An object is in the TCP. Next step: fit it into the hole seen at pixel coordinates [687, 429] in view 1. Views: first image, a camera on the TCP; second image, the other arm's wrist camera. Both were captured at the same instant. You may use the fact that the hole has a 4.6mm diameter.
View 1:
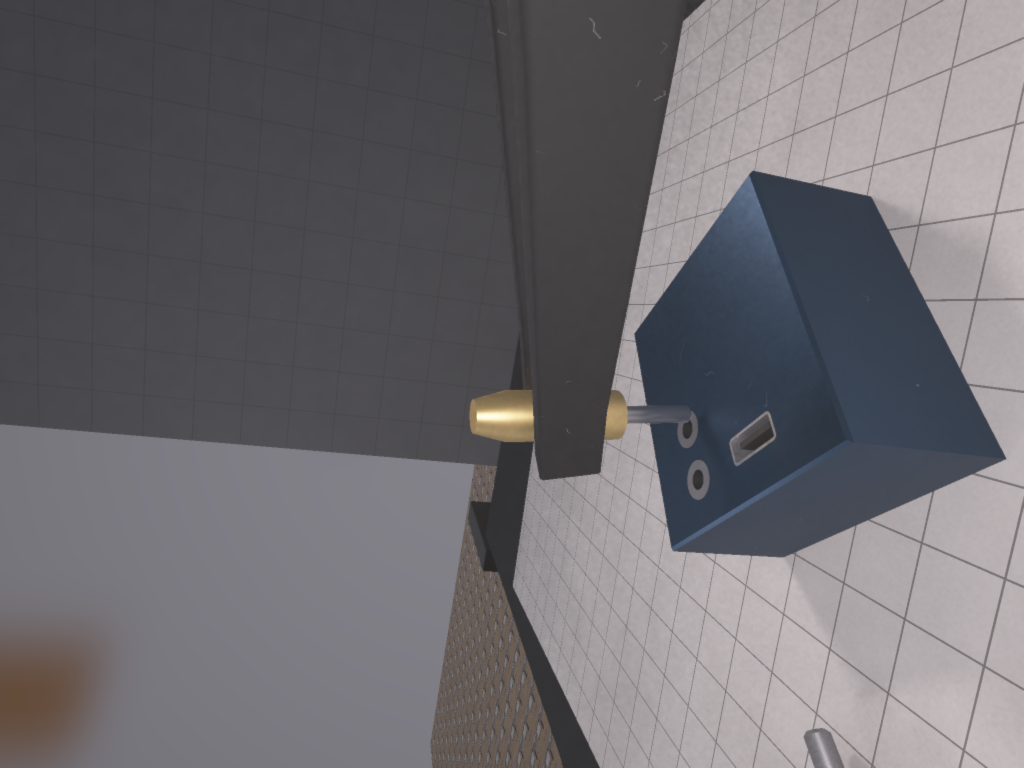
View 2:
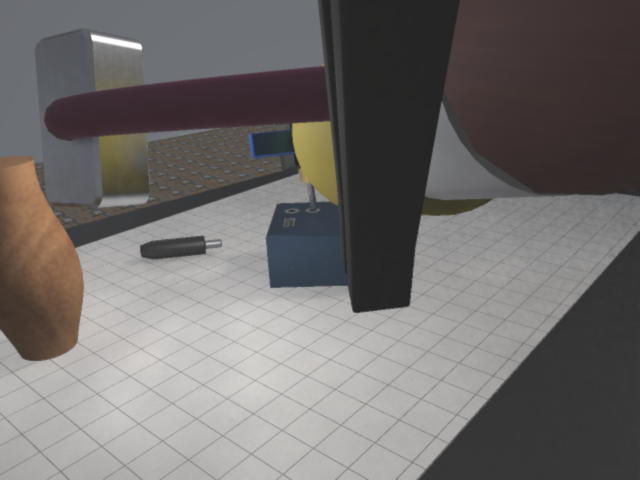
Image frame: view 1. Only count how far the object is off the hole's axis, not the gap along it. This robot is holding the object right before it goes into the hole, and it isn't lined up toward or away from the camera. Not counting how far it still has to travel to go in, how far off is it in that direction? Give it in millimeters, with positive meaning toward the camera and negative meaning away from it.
+3 mm
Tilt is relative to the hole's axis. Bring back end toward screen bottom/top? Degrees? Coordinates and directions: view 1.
Toward screen top, 6.3°
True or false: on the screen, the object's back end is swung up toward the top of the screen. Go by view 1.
False
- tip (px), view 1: [687, 414]
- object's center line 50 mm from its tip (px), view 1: [475, 416]
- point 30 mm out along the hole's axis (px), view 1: [567, 416]
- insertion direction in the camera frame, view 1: [0.97, 0.11, 0.22]
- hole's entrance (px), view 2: [312, 210]
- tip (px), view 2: [314, 209]
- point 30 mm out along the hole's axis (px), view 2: [310, 161]
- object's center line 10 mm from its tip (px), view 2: [311, 193]
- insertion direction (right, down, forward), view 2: [0.05, 0.93, 0.37]
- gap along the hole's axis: 2 mm
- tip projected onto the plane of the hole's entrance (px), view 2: [314, 212]
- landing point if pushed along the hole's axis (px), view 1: [696, 415]
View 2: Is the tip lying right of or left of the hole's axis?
right
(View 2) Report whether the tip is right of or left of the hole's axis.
right
